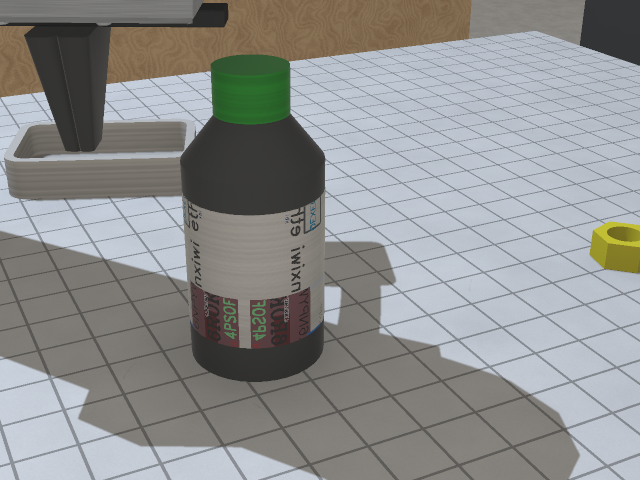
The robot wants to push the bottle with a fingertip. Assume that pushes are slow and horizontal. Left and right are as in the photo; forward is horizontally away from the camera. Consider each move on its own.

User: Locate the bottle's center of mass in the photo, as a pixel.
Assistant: [255, 236]

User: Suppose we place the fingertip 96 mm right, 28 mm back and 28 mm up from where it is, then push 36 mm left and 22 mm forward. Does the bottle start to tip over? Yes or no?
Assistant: Yes

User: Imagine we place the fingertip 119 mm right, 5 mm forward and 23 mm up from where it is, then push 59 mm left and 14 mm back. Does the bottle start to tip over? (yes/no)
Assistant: yes
